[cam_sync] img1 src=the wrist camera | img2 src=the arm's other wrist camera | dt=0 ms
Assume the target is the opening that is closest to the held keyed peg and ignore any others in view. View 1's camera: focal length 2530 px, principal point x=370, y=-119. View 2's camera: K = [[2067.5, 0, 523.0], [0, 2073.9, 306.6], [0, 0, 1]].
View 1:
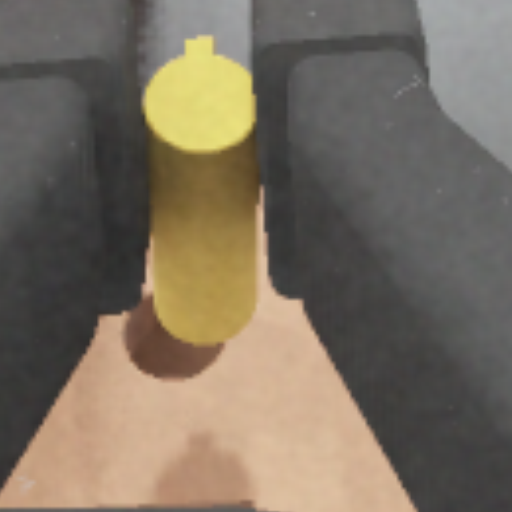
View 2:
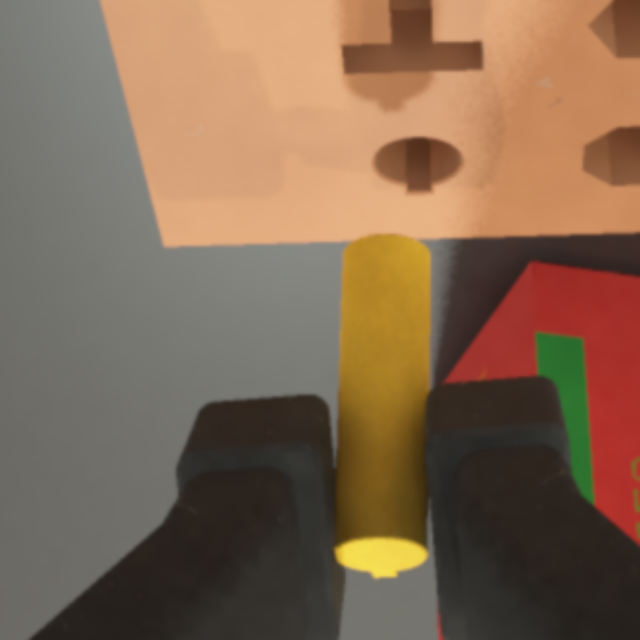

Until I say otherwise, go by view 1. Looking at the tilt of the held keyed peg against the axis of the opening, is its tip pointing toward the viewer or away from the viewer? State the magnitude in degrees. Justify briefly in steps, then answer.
If it were straight, the held keyed peg would be seen about 26° from end-on
It's seen about 27° from end-on
Its rear end leans 27 - 26 = 1° away from the viewer, so its tip points toward the viewer
=> 1° toward
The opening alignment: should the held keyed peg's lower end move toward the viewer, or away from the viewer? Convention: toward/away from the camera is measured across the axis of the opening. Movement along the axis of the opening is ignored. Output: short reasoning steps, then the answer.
View 1: tip at x=205, y=298, opening at x=174, y=332
View 2: tip at x=386, y=254, opening at x=417, y=162
Let g be the gap along the axis, d the offset away from view 1's camera, and s the offset to the right in view 1
s ≈ 2.5 mm
In view 1 it looks 2.0 mm out along the axis: 0.43 g + 0.9 d - 0.01 s = 2.0
In view 2 it looks 7.6 mm out along the axis: 0.84 g + 0.54 d + 0.06 s = 7.6
Solving: g = 10.7 mm, d = -2.9 mm
=> away
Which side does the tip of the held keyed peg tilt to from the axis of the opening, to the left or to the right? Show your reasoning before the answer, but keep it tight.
Tip at x=205, y=298
20 mm back along its center line: x=203, y=156
If it were straight, that would be at x=192, y=163
The difference has a component of 11.5 px to the right
At about 15.35 px/mm, that's 11.5 / 15.35 = 0.7 mm
Its rear end leans asin(0.7 / 20) = 2° that way, so its tip points to the left
=> left
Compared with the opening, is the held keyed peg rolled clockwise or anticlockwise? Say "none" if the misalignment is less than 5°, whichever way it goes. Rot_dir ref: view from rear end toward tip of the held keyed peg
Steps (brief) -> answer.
Across its tip, its midline runs from x=154, y=301 to x=256, y=296
Matched to the opening, that would run from x=154, y=299 to x=256, y=297
So it's rolled about 2° anticlockwise
=> none
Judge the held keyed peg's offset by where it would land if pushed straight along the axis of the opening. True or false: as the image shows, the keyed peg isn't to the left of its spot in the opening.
True
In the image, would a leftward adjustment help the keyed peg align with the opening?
Yes
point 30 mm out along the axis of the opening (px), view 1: x=150, y=136
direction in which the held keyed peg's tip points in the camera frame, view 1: [-0.04, 0.60, 0.80]
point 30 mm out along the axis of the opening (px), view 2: x=426, y=476
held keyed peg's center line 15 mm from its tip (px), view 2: x=383, y=417
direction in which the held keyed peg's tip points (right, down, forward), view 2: [-0.01, -0.89, 0.46]
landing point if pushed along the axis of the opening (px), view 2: x=385, y=147
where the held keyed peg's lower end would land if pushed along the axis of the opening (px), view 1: x=211, y=361
